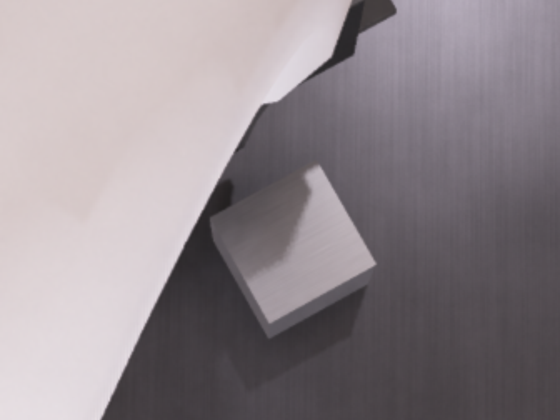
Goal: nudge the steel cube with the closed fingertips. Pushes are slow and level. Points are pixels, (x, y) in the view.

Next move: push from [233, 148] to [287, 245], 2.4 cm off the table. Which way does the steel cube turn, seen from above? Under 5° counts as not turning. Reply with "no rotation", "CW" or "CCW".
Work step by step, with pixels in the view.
In the view, it goes mostly down.
The center of mass is at [291, 252].
The push's line passes through the center of mass.
Pushing down, through the center of mass, slides it with almost no turn.
Answer: no rotation
